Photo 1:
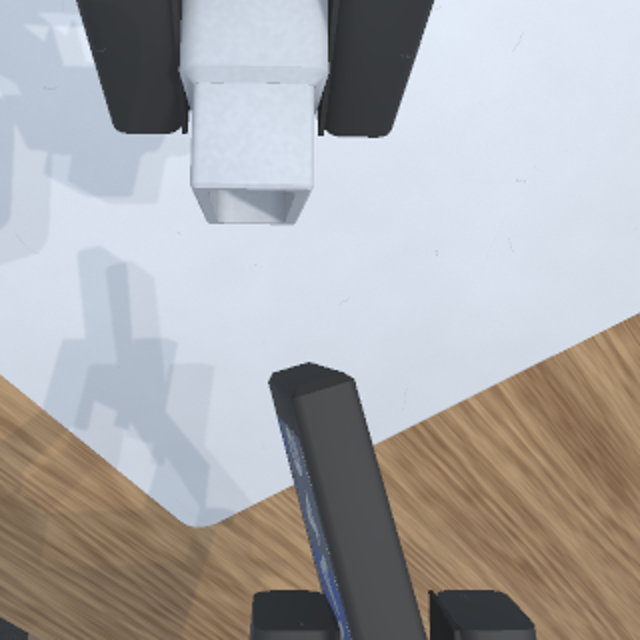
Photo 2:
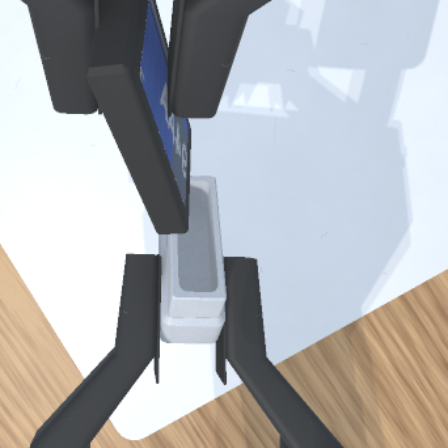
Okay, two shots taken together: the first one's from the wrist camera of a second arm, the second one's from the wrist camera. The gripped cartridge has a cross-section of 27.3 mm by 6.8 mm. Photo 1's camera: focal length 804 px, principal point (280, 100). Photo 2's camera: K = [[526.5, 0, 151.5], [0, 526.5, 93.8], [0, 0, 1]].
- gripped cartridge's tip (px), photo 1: (303, 372)
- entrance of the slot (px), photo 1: (251, 209)
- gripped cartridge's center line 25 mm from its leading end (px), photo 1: (366, 607)
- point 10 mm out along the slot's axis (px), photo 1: (250, 296)
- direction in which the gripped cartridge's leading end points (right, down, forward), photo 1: [-0.26, -0.94, 0.24]
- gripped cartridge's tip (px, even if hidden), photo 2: (175, 179)
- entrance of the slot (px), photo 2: (195, 231)
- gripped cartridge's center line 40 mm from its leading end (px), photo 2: (129, 45)
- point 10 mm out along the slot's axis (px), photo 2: (200, 210)
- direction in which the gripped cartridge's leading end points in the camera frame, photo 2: [0.22, 0.67, 0.71]
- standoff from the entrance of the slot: 18.4 mm
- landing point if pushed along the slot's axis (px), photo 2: (169, 221)
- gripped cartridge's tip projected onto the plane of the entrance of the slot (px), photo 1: (303, 212)
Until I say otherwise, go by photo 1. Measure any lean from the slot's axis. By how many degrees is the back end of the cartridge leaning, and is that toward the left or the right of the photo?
16°, toward the right.
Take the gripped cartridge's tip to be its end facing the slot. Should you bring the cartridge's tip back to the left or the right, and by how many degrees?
The right, 16°
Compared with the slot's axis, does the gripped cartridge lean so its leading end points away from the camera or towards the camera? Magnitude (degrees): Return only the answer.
towards, 1 degree
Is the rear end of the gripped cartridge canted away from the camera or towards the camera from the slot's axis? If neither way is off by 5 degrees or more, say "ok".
ok
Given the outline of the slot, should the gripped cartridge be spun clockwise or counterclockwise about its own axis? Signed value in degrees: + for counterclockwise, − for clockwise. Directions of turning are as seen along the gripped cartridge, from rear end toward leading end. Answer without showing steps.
4
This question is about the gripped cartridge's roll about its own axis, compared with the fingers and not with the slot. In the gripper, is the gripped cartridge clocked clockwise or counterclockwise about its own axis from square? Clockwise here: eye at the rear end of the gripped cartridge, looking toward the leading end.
clockwise
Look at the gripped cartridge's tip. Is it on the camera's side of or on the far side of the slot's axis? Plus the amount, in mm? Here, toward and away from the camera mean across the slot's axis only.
far side, 2.7 mm
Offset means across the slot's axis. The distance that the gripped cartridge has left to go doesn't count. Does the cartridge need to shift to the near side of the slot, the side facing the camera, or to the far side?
near
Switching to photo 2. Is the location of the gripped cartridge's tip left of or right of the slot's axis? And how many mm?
left, 6.7 mm
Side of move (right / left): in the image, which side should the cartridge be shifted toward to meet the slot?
Right
